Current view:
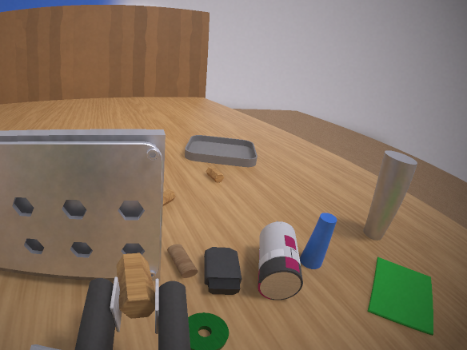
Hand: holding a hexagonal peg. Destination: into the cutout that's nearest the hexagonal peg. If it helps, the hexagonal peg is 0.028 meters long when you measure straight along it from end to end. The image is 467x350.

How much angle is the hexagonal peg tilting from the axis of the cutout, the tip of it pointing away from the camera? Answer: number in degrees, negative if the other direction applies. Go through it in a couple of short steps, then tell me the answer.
If it were straight, the hexagonal peg would be seen about 45° from end-on
It's seen about 42° from end-on
Its rear end leans 45 - 42 = 3° towards the camera, so its tip points away from the camera
=> 3

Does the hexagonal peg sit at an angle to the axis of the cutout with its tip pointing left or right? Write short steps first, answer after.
Tip at [132, 263]
20 mm back along its center line: [136, 295]
If it were straight, that would be at [132, 296]
The difference has a component of 4.7 px right
At about 2.53 px/mm, that's 4.7 / 2.53 = 1.9 mm
Its rear end leans asin(1.9 / 20) = 5° that way, so its tip points left
=> left

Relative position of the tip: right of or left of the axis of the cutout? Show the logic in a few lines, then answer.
Tip at [132, 263], cutout at [131, 210]
Gap along the axis ≈ 39.3 mm
Pushed straight in, it lands at [133, 215]
Its miss has a component of 2.0 px right
Scale that way ≈ 1.72 px/mm
Offset = 2.0 / 1.72 = 1.2 mm
=> right

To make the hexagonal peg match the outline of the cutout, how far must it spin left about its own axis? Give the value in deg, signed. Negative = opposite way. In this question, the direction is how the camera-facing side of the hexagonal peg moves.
-1

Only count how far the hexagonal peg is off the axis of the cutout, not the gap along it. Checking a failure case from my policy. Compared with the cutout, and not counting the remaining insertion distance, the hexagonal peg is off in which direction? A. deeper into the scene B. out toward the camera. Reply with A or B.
A
